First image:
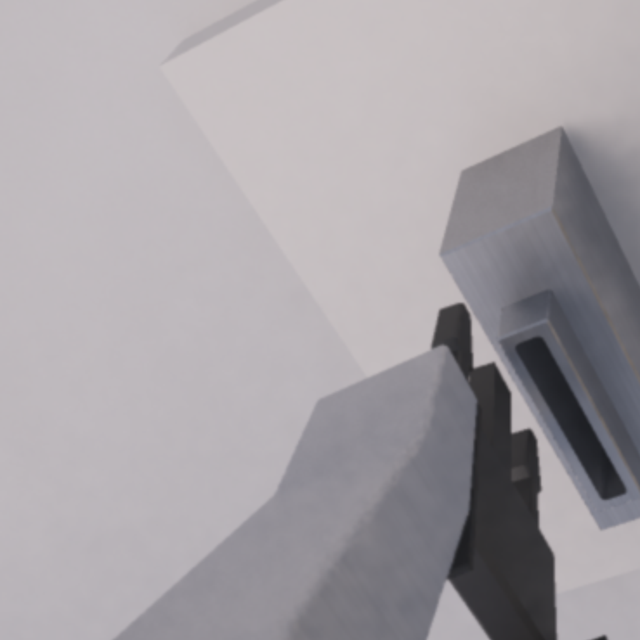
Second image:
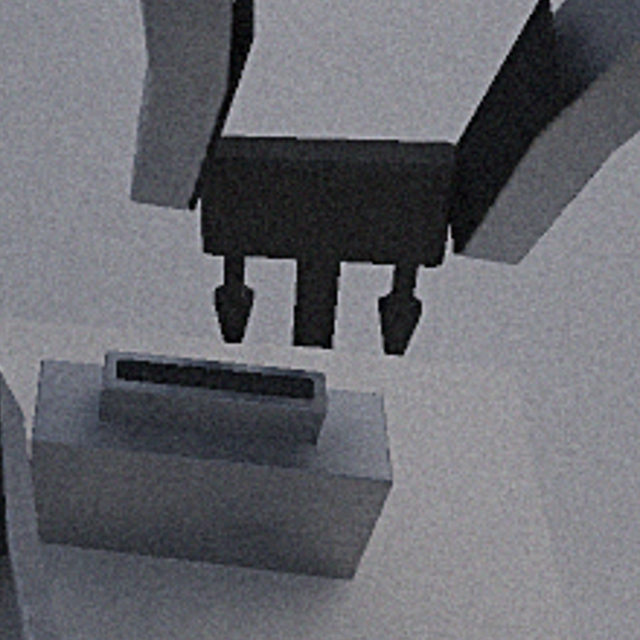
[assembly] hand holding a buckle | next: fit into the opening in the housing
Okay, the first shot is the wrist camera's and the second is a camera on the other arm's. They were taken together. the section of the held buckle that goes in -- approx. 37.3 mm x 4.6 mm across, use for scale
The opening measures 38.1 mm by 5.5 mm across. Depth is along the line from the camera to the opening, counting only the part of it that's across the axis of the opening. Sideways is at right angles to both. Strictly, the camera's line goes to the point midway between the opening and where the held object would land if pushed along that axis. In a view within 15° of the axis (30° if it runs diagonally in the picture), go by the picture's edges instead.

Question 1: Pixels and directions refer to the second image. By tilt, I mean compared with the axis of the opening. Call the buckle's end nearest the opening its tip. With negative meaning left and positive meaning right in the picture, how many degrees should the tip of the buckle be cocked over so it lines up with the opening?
-8°
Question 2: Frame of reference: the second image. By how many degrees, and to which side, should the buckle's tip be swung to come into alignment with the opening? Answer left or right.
8 degrees, left
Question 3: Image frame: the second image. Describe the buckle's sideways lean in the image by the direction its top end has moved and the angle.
Left, 8°
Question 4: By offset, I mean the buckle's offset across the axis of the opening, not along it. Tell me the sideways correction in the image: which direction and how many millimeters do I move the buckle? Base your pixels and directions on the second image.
Left, 16.0 mm
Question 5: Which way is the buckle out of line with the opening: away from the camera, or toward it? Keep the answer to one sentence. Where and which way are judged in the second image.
It is out of line away from the camera.
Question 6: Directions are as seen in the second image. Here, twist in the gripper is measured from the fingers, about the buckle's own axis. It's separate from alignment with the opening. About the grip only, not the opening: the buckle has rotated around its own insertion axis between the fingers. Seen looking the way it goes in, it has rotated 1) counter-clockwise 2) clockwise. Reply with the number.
2
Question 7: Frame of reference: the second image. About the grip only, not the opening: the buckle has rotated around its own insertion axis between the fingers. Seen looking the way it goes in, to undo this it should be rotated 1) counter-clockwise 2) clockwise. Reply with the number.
1
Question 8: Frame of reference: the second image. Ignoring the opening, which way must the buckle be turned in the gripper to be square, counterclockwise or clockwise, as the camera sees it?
It must be turned counterclockwise in the gripper.
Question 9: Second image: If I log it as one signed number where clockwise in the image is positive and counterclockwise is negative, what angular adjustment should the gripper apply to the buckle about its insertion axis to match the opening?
-5°
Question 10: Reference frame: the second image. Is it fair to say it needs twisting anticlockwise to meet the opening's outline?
Yes
